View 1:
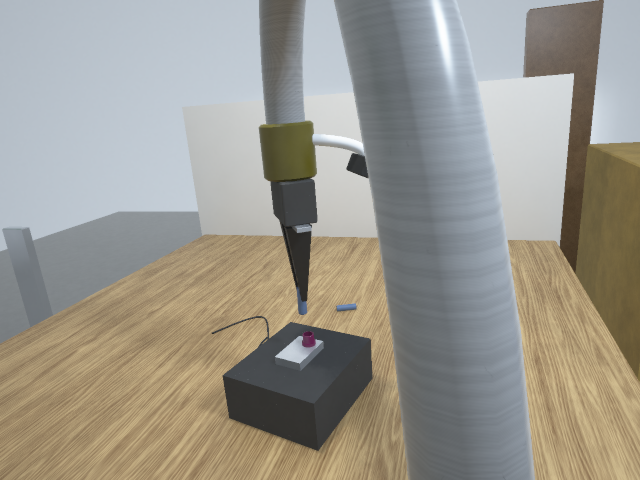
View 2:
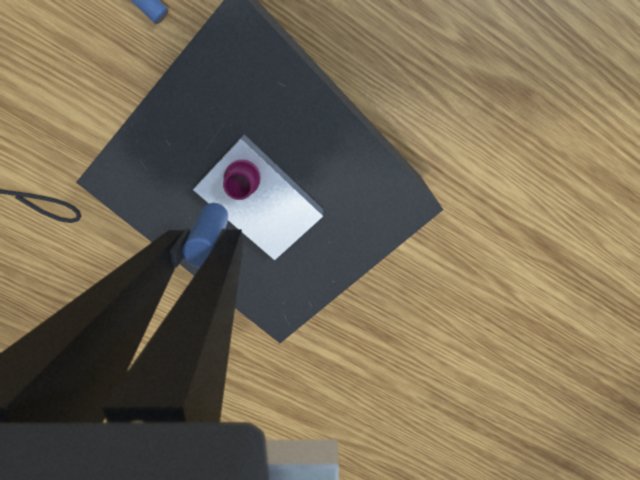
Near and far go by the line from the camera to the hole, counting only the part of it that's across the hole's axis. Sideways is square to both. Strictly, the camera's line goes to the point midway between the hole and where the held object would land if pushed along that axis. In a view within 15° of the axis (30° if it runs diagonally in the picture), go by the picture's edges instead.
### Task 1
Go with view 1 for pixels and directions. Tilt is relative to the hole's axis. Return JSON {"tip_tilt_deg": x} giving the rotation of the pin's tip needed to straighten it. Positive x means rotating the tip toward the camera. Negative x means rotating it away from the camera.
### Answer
{"tip_tilt_deg": 4}
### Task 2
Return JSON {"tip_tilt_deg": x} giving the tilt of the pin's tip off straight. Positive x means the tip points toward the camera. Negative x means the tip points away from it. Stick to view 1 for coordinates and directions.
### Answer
{"tip_tilt_deg": -4}
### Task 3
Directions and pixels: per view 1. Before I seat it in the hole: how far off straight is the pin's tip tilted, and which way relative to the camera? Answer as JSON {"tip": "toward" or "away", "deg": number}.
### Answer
{"tip": "away", "deg": 4}
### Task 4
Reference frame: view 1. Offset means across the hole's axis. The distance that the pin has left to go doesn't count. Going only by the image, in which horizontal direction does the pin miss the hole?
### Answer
Leftward
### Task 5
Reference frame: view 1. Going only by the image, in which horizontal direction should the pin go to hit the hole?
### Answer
Rightward
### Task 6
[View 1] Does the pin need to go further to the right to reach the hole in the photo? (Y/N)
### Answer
Y
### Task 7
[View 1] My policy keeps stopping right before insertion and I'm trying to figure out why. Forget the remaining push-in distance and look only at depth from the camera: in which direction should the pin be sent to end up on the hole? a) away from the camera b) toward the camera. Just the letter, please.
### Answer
b
